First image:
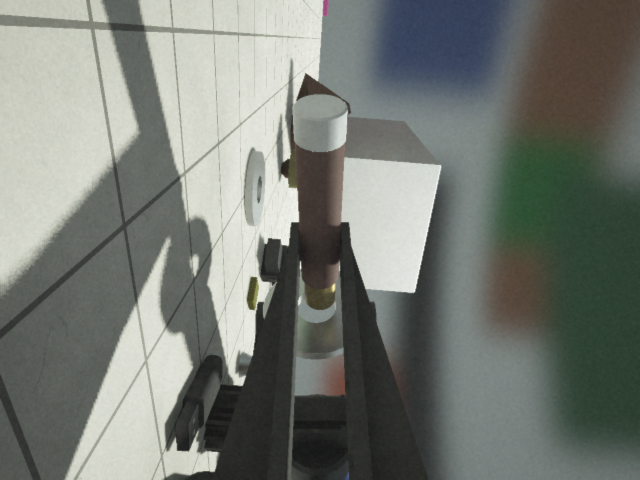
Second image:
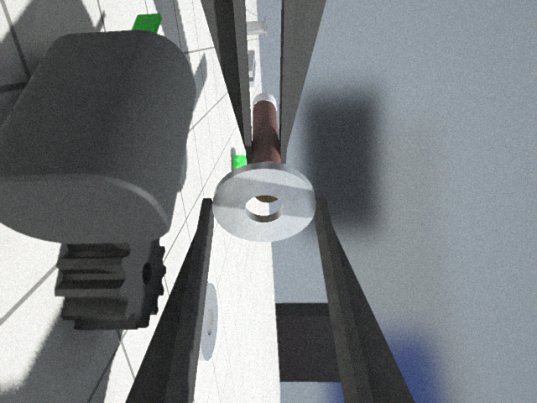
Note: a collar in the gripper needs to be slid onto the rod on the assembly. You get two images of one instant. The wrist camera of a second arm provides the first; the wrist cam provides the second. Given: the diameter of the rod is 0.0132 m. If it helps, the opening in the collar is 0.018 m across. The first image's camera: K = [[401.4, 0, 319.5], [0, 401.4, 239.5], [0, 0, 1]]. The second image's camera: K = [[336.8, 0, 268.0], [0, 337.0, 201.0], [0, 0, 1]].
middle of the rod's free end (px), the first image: (319, 297)
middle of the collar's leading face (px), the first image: (316, 305)
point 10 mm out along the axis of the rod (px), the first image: (319, 311)
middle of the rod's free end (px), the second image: (267, 193)
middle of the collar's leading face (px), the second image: (264, 202)
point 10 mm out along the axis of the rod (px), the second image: (268, 207)
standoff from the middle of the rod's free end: 6.1 mm
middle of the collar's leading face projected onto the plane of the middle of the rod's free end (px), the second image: (263, 193)
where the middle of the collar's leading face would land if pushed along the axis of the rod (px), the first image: (316, 297)

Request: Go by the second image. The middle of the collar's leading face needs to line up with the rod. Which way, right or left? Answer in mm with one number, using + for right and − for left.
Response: 1.7

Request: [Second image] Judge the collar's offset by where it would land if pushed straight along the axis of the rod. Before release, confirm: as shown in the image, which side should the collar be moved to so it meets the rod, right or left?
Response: Right

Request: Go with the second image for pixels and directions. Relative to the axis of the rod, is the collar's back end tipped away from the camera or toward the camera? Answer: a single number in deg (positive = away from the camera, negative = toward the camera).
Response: 0
